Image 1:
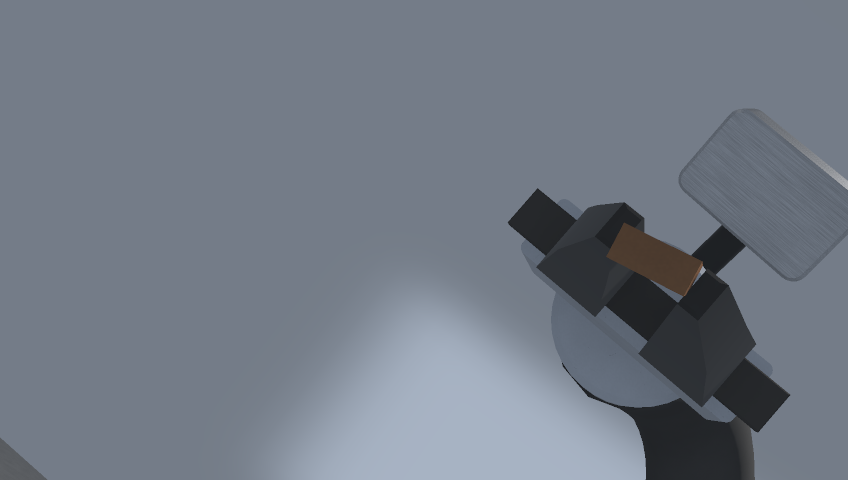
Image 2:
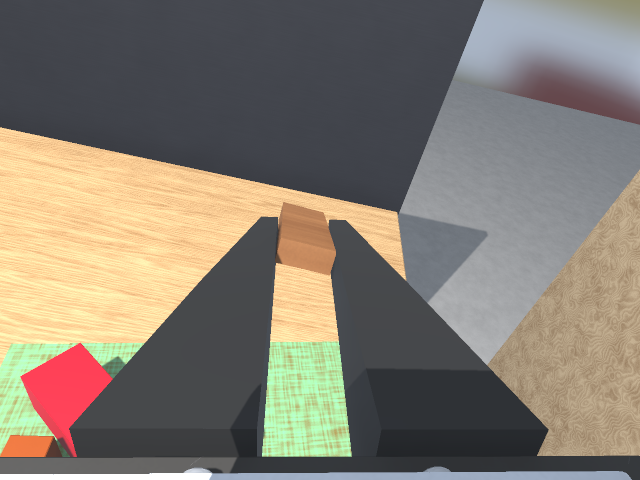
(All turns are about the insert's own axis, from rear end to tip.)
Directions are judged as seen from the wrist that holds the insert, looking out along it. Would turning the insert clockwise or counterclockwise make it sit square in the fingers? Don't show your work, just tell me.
Counterclockwise

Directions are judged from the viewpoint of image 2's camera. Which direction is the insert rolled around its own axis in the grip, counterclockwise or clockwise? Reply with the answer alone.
Clockwise

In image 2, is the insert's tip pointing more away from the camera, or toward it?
Away

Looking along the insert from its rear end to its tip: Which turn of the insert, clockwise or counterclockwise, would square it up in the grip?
Counterclockwise
